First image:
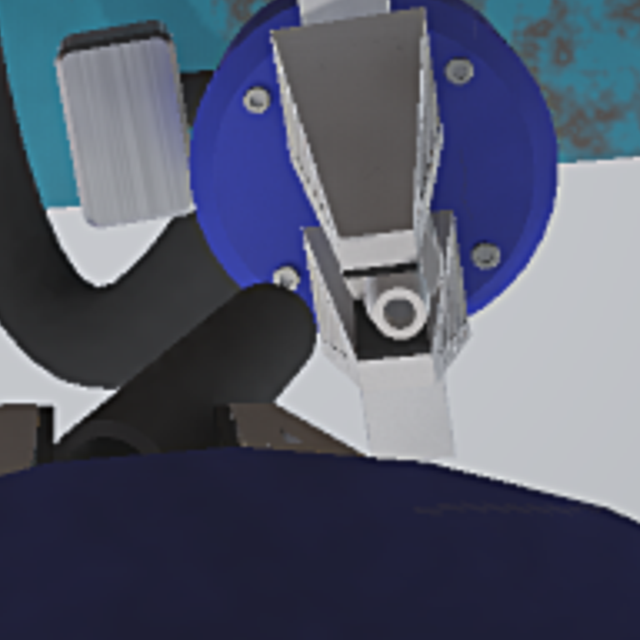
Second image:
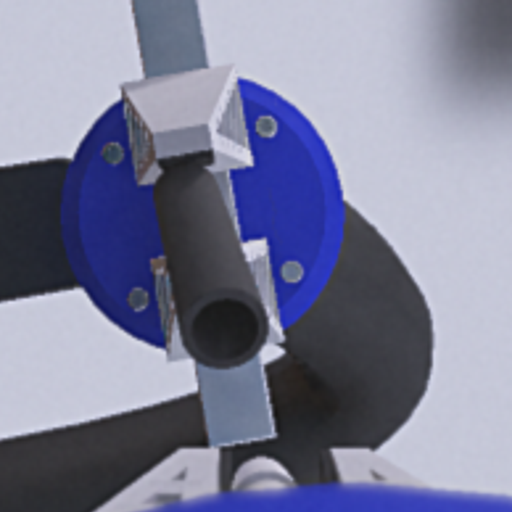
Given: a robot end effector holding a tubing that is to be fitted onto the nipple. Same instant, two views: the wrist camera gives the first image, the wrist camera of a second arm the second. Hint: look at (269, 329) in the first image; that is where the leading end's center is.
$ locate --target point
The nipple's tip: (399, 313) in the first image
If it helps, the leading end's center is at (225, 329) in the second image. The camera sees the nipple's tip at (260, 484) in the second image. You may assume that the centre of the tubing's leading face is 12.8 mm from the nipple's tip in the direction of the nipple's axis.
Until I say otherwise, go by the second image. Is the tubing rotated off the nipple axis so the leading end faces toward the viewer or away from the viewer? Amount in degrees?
11° away
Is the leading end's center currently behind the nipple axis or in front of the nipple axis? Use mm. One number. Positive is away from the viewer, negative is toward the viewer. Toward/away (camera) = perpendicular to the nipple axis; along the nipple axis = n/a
-16
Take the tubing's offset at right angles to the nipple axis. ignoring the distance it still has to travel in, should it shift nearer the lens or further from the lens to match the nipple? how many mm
further from the lens, 16 mm
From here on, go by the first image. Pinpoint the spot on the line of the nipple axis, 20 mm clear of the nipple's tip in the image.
(406, 362)
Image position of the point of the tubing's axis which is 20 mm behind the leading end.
(224, 375)
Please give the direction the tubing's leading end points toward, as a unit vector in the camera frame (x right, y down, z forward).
[0.36, -0.07, 0.93]
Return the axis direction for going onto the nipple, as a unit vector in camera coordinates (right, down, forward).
[0.18, -0.10, 0.98]
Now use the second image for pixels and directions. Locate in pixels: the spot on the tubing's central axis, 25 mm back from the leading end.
(204, 256)
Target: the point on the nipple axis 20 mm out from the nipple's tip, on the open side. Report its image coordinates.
(246, 424)
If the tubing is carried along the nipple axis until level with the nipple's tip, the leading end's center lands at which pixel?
(232, 359)
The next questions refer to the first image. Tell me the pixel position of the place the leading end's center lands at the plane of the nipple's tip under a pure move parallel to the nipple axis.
(274, 301)
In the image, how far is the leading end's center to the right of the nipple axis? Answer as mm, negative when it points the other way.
-16
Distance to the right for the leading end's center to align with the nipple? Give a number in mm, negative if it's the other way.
16
